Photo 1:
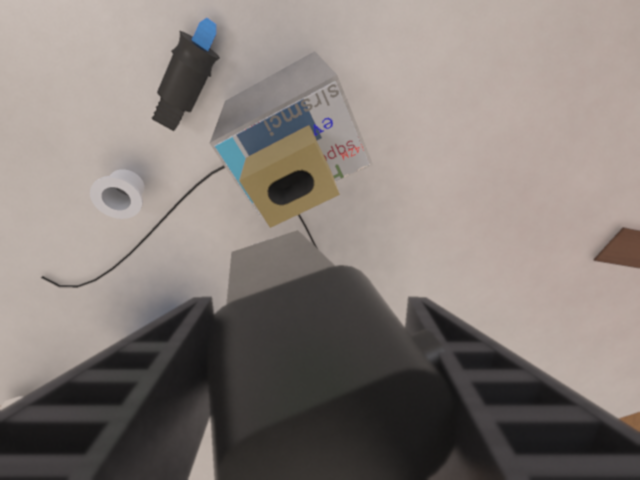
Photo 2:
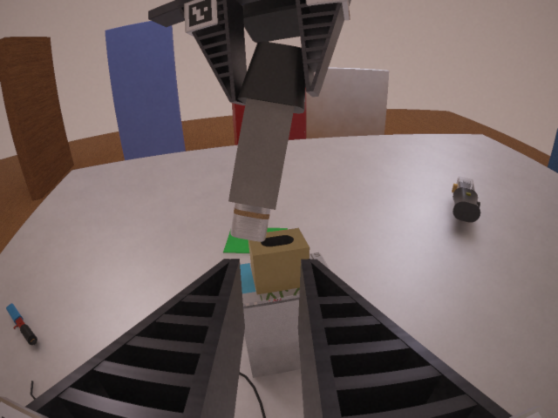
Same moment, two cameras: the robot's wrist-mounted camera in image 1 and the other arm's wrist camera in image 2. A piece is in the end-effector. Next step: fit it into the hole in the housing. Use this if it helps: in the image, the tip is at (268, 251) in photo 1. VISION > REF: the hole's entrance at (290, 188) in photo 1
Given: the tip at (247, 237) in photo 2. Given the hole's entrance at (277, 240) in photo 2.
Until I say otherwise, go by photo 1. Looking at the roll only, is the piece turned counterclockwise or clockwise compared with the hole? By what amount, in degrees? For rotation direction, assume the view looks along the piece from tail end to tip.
Clockwise, 12.8°
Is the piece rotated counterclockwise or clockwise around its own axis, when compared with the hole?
Clockwise
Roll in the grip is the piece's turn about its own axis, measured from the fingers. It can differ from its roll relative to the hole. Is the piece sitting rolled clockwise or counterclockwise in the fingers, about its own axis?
Counterclockwise
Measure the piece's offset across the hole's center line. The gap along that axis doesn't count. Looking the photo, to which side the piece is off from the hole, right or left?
Left
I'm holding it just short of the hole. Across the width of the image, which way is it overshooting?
To the left.
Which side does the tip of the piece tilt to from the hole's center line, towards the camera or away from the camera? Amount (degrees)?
Away, 20.3°
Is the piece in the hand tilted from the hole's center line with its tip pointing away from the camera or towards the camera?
Away
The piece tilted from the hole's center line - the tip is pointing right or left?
Left
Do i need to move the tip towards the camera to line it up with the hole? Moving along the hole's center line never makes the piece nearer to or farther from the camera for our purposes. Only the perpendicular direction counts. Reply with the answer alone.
Yes
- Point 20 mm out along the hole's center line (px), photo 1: (292, 213)
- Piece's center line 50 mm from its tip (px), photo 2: (266, 128)
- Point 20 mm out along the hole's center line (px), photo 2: (275, 205)
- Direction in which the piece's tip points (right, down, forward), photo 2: [-0.18, 0.98, 0.13]
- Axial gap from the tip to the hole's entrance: 11.8 mm
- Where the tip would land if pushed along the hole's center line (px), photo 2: (249, 258)
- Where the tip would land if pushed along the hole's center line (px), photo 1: (269, 234)
